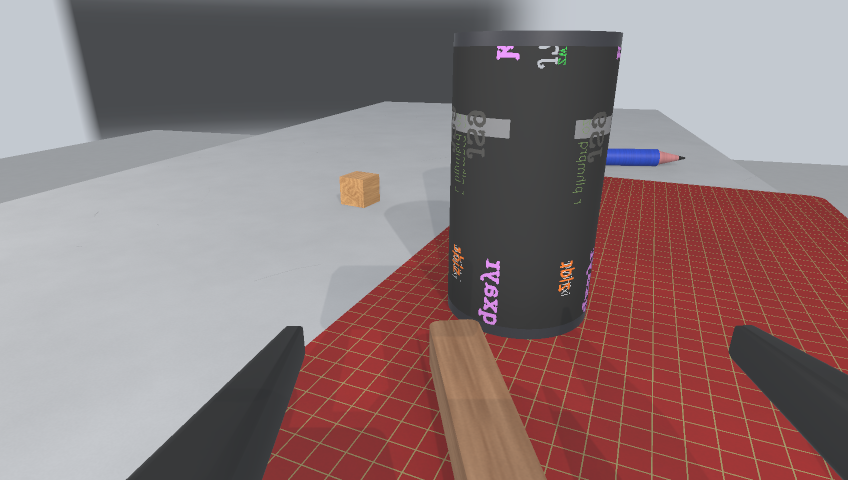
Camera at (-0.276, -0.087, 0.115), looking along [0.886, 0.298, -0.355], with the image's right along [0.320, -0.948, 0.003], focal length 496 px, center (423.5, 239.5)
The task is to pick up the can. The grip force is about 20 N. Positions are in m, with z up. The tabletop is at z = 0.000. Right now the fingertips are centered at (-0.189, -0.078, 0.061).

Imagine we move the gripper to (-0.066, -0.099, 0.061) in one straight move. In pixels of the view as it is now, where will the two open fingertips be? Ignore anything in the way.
(509, 194) and (719, 194)

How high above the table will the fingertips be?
0.061 m

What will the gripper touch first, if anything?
The can
